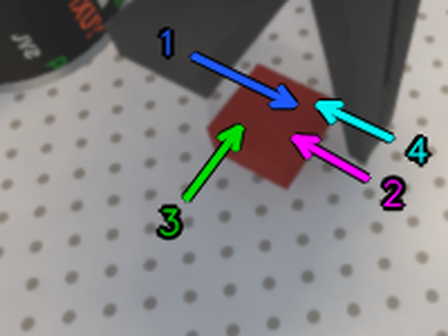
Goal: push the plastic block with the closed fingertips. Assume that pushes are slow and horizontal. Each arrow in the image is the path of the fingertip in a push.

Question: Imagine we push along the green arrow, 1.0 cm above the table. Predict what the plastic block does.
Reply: It slides, and turns clockwise by about 25° (seen from above).
